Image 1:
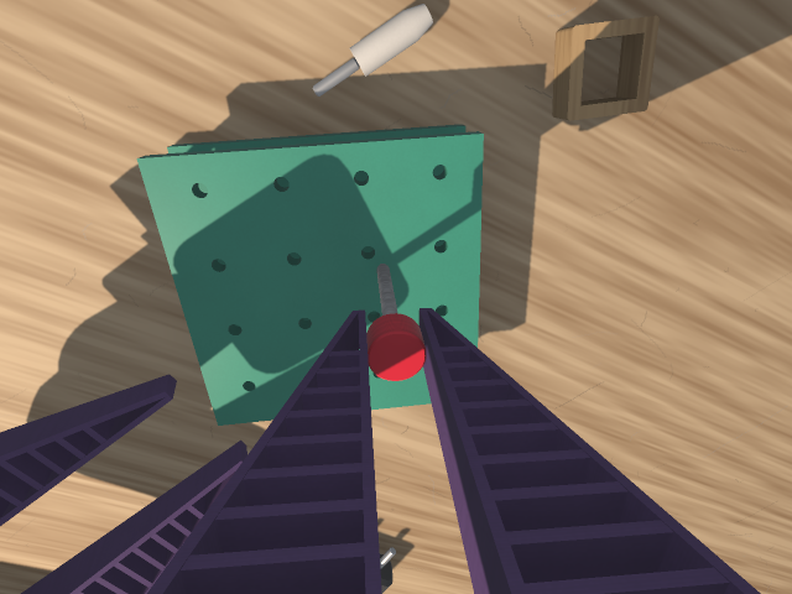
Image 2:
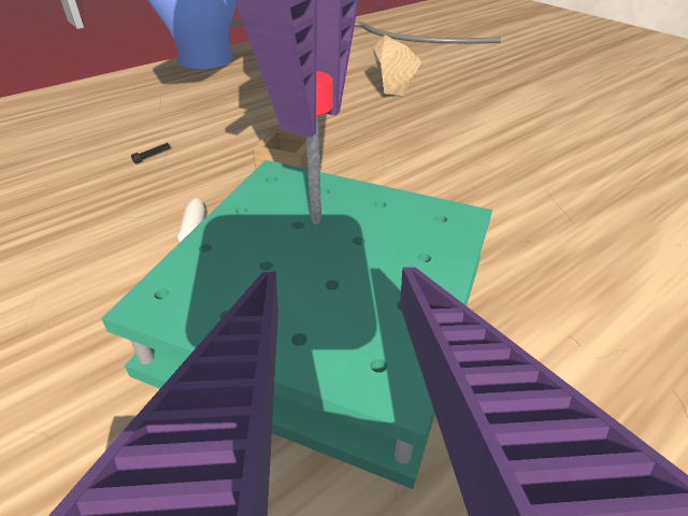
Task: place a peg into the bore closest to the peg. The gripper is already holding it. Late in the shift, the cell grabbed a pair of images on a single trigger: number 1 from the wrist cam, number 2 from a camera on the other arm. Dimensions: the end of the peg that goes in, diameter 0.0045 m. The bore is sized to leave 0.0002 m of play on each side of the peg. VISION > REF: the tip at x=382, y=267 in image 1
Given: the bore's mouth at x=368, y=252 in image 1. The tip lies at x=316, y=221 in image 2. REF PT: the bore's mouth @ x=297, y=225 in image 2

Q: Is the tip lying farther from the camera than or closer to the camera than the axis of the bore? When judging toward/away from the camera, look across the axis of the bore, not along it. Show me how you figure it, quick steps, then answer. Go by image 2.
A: Image 2: tip at x=316, y=221, bore at x=297, y=225
Image 1: tip at x=382, y=267, bore at x=368, y=252
Let g be the gap along the axis, d the offset away from image 2's camera, and s the offset to the right in image 2
s ≈ 7.4 mm
In image 2 it looks 0.9 mm out along the axis: 0.79 g + 0.61 d - 0.01 s = 0.9
In image 1 it looks 4.7 mm across the axis (right is positive): 0.89 d + 0.46 s = 4.7
Solving: g = 0.1 mm, d = 1.5 mm
Final answer: farther

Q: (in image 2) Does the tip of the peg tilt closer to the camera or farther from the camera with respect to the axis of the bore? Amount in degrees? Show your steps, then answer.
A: If it were straight, the peg would be seen about 53° from end-on
It's seen about 53° from end-on
Its rear end leans 53 - 53 = 0°
Final answer: 0°
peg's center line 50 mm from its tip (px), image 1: x=394, y=340
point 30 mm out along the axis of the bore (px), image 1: x=371, y=288
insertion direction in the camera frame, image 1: [-0.09, -0.44, 0.89]
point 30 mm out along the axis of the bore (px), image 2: x=293, y=158
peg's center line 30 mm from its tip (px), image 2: x=313, y=155
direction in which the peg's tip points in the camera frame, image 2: [0.00, 0.75, 0.66]
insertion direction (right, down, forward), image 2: [0.00, 0.75, 0.66]
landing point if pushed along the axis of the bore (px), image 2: x=316, y=222
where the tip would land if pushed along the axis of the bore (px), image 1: x=382, y=266

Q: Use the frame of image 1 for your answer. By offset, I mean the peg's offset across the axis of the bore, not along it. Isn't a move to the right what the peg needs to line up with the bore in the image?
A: No

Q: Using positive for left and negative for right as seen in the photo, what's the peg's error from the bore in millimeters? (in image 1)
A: -4.4 mm

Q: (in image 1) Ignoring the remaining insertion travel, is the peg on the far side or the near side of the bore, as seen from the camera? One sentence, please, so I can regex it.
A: It is on the far side.

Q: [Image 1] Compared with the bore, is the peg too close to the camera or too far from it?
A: Too far
